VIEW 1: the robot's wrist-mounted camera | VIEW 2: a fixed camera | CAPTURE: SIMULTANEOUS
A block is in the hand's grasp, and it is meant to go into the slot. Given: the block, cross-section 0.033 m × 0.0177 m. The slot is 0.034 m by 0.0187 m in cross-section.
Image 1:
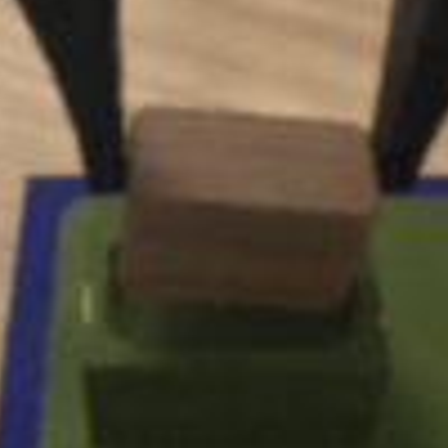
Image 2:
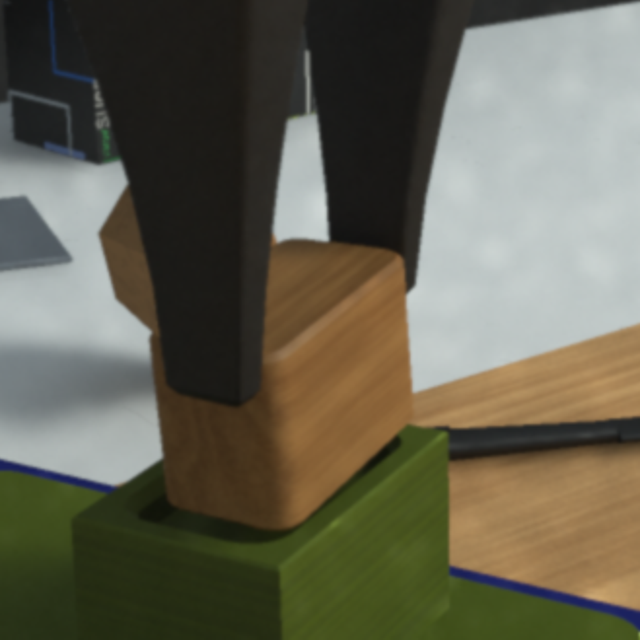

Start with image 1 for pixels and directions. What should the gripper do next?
Tilt the block's rear end 5° left, pivoting on its leading end. Shift the block 0.6 mm right and 3.7 mm towards the camera. Then guide it straight in.
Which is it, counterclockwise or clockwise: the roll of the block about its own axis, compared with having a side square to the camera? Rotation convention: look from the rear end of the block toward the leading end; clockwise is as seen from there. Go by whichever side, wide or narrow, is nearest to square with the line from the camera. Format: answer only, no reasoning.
counterclockwise
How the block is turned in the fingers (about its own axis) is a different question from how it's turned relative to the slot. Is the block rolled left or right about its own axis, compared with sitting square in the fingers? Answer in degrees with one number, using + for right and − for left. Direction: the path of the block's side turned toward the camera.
-1
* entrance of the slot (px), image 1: x=232, y=285
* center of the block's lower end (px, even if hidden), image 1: x=230, y=255
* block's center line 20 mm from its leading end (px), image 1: x=252, y=164
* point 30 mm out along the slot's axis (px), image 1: x=244, y=142
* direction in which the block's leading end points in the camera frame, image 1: [-0.09, 0.65, 0.75]
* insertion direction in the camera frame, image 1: [0.00, 0.66, 0.75]
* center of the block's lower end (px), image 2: x=294, y=459
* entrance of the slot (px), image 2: x=267, y=471
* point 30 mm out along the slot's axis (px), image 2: x=259, y=232
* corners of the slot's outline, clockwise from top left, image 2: x=123, y=509, x=269, y=410, x=400, y=436, x=264, y=543
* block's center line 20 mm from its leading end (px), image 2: x=280, y=304
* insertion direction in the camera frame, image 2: [0.05, 0.97, 0.25]
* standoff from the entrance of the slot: 2.3 mm
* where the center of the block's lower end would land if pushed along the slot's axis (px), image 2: x=295, y=476
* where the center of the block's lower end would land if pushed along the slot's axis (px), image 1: x=230, y=264
